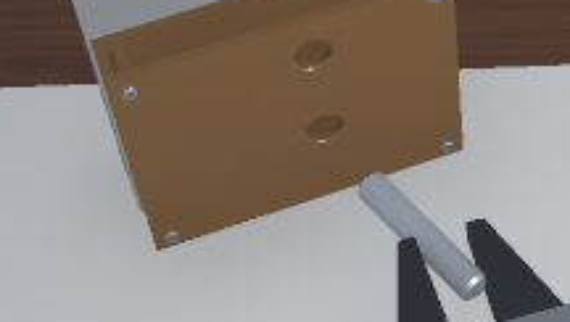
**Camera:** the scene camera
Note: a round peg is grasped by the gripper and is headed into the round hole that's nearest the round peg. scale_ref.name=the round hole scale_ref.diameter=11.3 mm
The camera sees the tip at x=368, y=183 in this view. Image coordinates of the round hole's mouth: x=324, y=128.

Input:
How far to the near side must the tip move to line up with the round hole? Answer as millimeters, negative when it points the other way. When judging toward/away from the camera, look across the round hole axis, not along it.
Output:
2.9

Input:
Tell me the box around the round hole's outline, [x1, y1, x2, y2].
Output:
[306, 115, 342, 141]

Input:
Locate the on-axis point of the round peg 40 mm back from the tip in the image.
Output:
x=456, y=269

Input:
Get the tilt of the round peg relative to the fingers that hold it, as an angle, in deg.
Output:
23 deg

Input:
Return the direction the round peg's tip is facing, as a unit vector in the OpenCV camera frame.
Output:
[-0.64, -0.60, 0.48]

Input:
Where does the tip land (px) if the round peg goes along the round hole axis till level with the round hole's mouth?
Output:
x=343, y=127

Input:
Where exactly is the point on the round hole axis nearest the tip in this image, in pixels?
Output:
x=349, y=185
